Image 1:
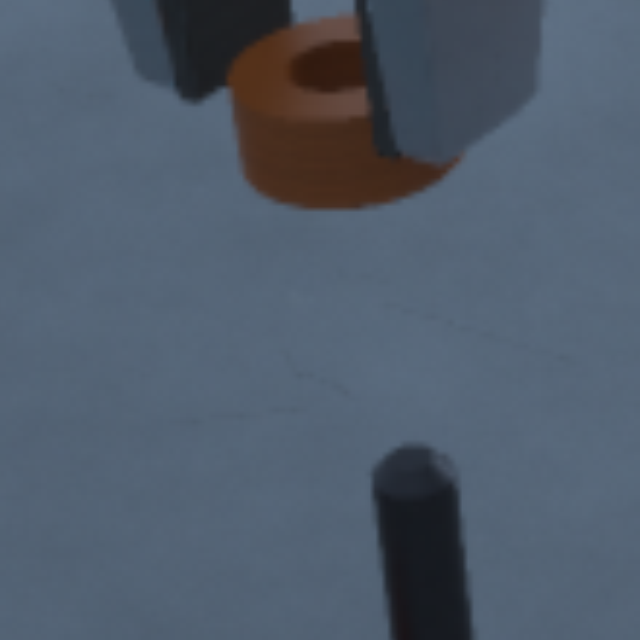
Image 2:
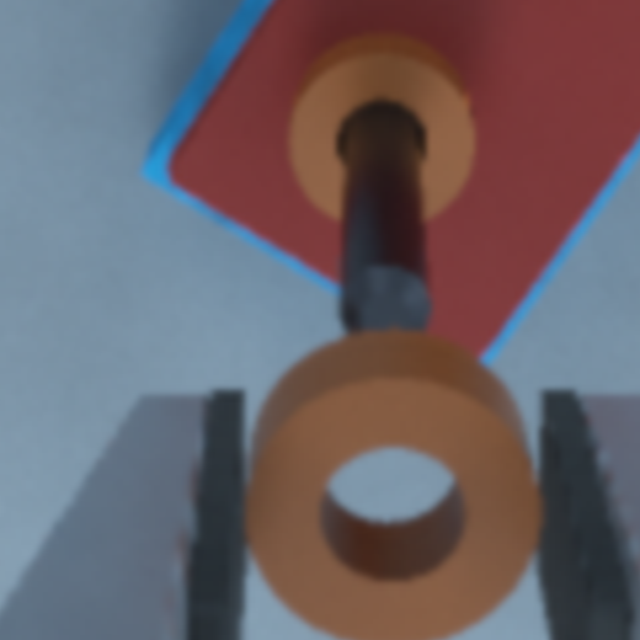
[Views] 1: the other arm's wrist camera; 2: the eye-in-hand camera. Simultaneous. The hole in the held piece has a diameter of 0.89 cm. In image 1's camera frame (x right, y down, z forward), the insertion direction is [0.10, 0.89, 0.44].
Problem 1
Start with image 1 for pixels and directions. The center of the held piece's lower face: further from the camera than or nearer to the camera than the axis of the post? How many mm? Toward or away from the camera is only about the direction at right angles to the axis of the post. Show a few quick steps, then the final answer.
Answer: Image 1: leading end at (354, 155), post at (411, 457)
Image 2: leading end at (389, 458), post at (384, 317)
Let g be the gap along the axis, d the offset away from image 1's camera, and s the offset to the right in image 1
s ≈ -1.8 mm
In image 1 it looks 24.1 mm out along the axis: 0.82 g + 0.57 d = 24.1
In image 2 it looks 0.1 mm across the axis (right is positive): 0.66 d - 0.76 s = 0.1
Solving: g = 30.7 mm, d = -1.9 mm
So: 1.9 mm nearer
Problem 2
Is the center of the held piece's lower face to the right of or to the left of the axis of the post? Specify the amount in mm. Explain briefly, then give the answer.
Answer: Leading end at (354, 155), post at (411, 457)
Gap along the axis ≈ 30.6 mm
Pushed straight on, it lands at (392, 472)
Its miss has a component of 21.2 px to the left
Scale that way ≈ 11.89 px/mm
Offset = 21.2 / 11.89 = 1.8 mm
So: 1.8 mm left
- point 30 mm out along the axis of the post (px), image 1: (376, 148)
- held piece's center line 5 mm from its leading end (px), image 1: (346, 99)
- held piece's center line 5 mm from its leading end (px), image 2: (391, 493)
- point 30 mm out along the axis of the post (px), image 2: (387, 490)
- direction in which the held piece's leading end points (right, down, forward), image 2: [0.00, -0.26, 0.97]
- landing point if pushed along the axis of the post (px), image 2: (385, 285)
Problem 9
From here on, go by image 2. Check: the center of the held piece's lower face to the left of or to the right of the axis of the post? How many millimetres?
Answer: 0.1 mm right
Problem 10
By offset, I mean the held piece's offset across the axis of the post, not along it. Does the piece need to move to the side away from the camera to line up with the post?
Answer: Yes
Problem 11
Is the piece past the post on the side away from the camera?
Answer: No
